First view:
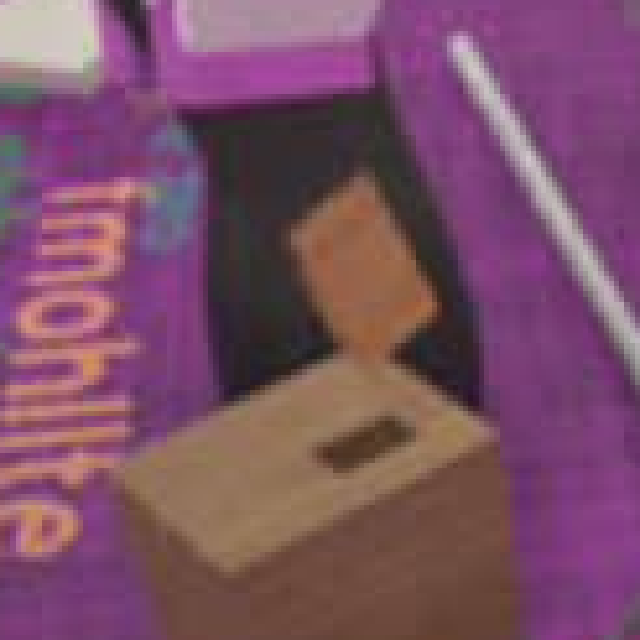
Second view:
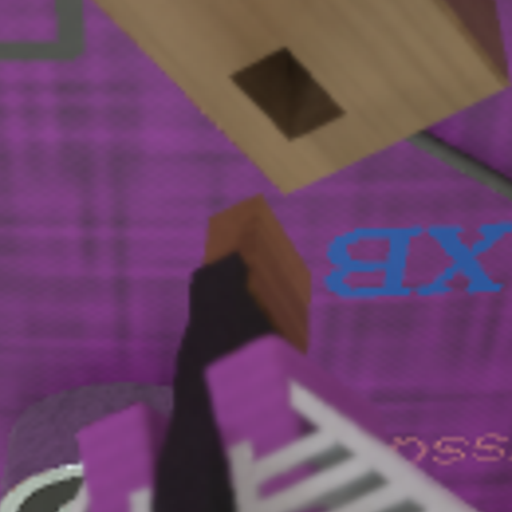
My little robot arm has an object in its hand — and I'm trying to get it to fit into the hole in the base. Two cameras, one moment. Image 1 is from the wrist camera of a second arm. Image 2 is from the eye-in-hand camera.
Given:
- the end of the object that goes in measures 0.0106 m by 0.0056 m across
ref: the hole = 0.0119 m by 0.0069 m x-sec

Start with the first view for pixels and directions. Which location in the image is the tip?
(392, 333)
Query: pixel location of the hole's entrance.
(365, 444)
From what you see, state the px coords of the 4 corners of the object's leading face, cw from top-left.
(347, 355), (414, 297), (438, 311), (369, 369)
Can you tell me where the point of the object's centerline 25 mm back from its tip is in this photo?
(272, 123)
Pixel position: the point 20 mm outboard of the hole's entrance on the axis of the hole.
(334, 281)
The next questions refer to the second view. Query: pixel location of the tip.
(261, 242)
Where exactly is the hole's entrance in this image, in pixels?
(288, 95)
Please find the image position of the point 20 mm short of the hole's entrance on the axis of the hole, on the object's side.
(291, 247)
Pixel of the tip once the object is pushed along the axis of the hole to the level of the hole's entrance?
(261, 133)
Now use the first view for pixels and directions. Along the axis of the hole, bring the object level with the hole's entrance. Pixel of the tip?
(412, 452)
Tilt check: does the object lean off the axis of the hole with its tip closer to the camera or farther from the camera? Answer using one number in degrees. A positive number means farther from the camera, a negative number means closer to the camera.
2
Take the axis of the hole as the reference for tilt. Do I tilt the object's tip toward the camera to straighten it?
Yes.
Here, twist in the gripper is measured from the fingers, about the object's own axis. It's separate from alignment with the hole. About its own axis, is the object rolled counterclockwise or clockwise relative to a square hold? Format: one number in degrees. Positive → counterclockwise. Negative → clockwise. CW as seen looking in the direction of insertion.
-4
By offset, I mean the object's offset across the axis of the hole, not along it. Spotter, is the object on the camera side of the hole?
Yes
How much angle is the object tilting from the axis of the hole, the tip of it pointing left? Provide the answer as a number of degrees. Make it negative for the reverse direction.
-19
